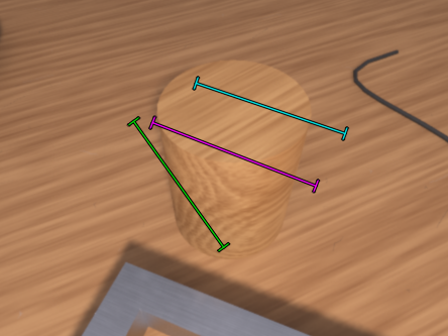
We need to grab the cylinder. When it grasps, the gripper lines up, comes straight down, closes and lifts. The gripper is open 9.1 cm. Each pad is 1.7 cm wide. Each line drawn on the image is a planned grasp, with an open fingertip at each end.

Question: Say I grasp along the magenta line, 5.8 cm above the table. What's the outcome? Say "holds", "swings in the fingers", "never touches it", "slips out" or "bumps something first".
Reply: holds
